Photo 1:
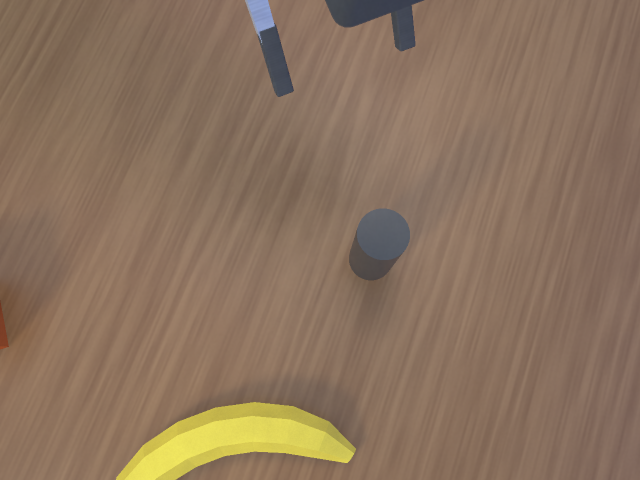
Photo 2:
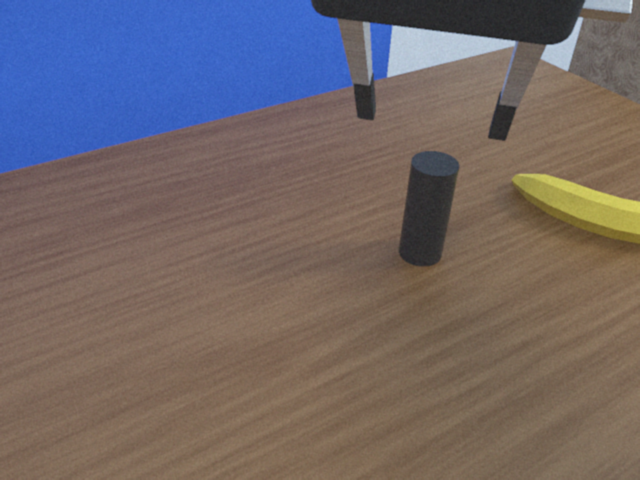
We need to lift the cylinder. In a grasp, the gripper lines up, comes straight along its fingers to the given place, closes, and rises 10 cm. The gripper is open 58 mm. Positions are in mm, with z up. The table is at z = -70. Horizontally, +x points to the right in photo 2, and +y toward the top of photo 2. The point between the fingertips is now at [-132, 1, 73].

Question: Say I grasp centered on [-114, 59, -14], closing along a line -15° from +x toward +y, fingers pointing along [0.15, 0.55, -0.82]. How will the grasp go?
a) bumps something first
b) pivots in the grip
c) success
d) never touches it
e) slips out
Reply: e
